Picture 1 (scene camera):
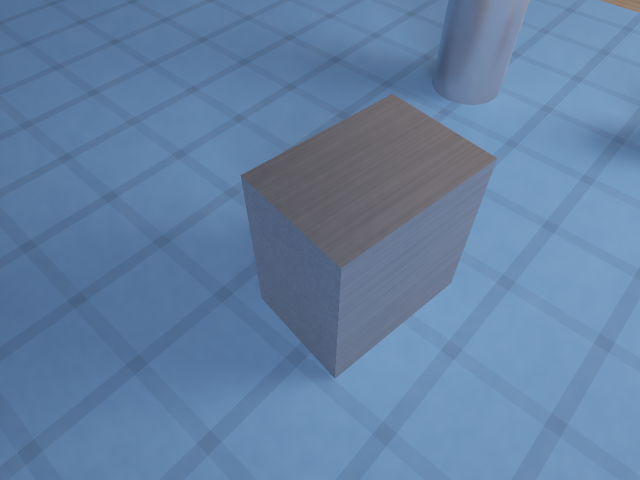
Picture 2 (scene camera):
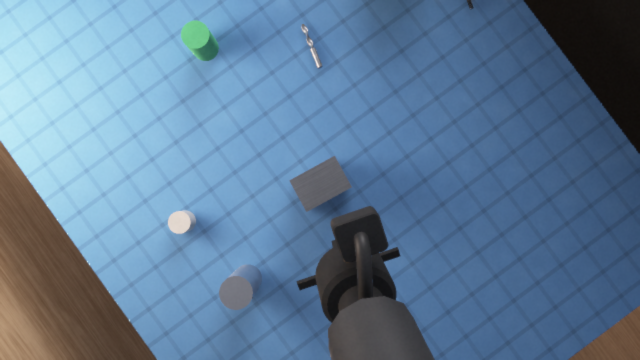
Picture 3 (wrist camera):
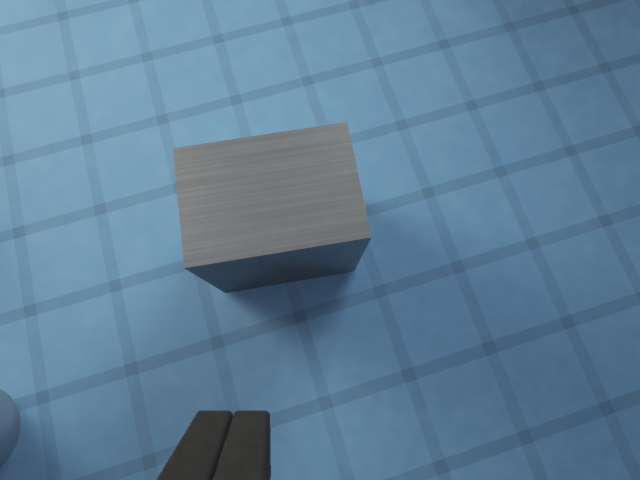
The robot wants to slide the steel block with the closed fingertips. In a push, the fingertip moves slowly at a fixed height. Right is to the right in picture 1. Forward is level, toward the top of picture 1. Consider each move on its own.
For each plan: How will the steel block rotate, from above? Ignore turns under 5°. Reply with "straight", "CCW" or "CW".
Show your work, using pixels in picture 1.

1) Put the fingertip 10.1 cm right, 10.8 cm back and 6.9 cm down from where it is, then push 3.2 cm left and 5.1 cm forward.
Center of mass: (363, 238)
Path: (575, 325) to (446, 206)
Looking along the push, its line passes 3.3 cm right of the center of mass.
Pushing on the right turns it counterclockwise.
Answer: CCW

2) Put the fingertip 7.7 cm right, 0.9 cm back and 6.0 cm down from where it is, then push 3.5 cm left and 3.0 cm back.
Center of mass: (363, 238)
Path: (448, 109) to (371, 155)
Looking along the push, its line passes 2.0 cm right of the center of mass.
Pushing on the right turns it counterclockwise.
Answer: CCW

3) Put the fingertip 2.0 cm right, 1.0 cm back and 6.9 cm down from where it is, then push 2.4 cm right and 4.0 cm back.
Center of mass: (363, 238)
Path: (316, 127) to (377, 193)
Looking along the push, its line passes 1.4 cm left of the center of mass.
Pushing on the left turns it clockwise.
Answer: CW
